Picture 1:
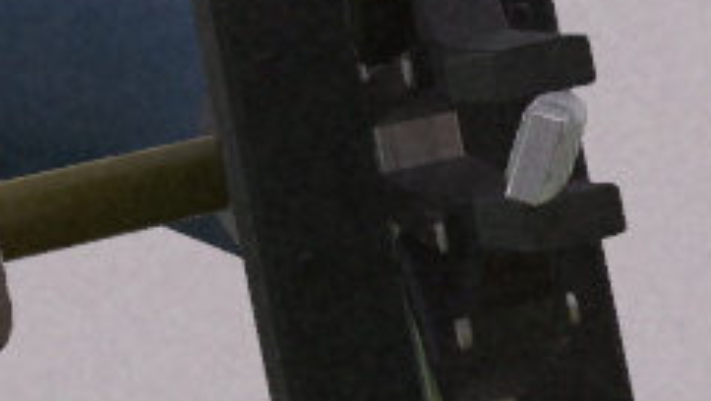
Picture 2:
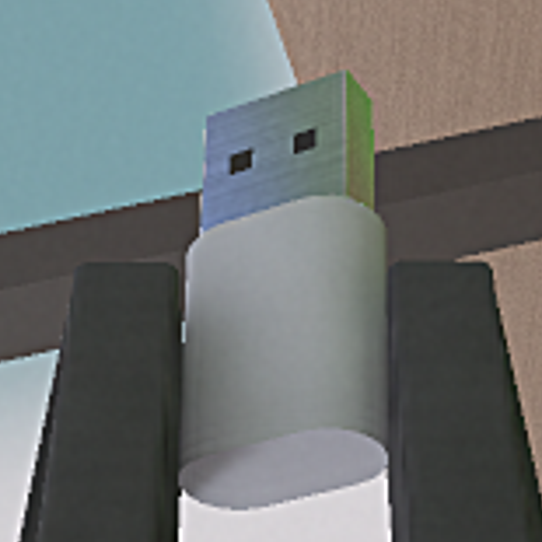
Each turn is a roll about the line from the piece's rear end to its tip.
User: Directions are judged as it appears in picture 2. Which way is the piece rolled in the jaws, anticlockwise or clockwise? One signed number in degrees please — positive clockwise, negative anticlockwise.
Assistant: -29
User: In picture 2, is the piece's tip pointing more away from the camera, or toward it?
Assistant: away
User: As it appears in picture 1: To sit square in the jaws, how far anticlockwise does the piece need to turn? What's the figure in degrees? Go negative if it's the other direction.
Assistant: 29
